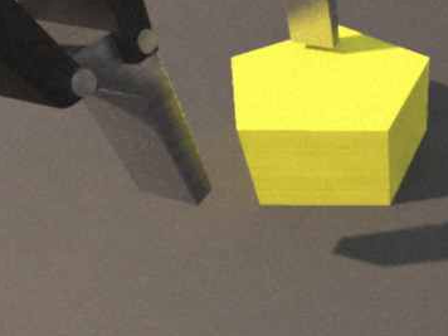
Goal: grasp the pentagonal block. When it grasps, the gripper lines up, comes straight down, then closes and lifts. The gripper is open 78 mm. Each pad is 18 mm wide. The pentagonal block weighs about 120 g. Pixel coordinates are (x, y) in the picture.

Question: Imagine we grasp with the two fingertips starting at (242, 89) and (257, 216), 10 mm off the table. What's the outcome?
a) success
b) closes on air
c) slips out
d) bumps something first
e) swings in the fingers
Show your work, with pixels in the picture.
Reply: Way in: clear.
The fingers overlap it by 24 mm from their tips.
Width at the pads: 52 mm
Once gripped, the pads press on it about 20° from head-on.
Weight: about 120 g
Center of mass: (330, 113), 30 mm horizontally from the middle of where it's gripped
The pads can hold that.
Answer: a
